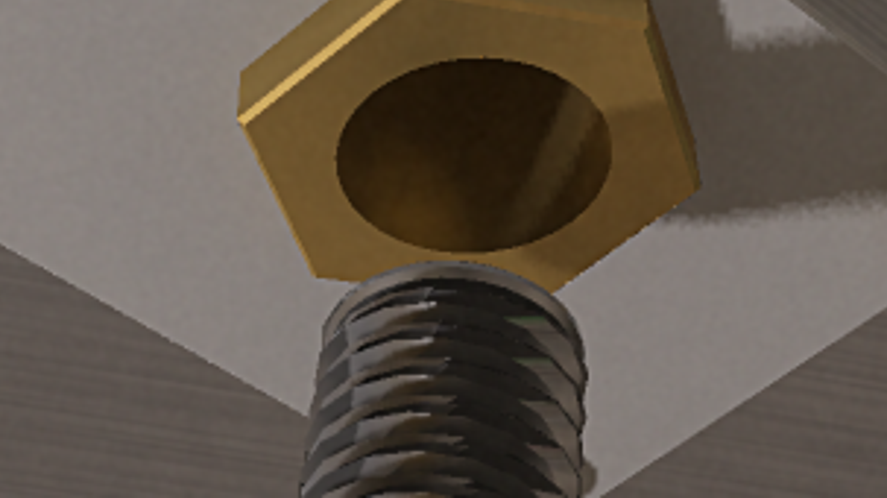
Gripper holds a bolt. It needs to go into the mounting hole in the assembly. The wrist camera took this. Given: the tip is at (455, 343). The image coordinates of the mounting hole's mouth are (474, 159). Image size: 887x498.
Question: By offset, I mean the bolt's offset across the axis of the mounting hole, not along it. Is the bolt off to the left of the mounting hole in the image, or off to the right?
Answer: It's off to the left.
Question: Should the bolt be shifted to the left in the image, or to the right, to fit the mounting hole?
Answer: It should be shifted to the right.
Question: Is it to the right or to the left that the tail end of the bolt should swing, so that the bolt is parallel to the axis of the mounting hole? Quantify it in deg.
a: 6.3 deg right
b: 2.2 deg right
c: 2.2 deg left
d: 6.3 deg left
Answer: a
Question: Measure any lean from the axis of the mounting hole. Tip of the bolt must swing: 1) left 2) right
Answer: 1
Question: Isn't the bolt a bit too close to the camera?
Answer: No
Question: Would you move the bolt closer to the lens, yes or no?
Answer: Yes
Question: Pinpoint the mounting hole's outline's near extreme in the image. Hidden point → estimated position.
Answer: (471, 58)
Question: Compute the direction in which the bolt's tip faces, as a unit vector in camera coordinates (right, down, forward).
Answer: [0.04, -0.57, 0.82]
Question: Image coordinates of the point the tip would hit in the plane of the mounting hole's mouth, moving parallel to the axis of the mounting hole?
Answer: (451, 215)
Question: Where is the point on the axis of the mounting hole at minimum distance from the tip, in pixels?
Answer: (480, 286)
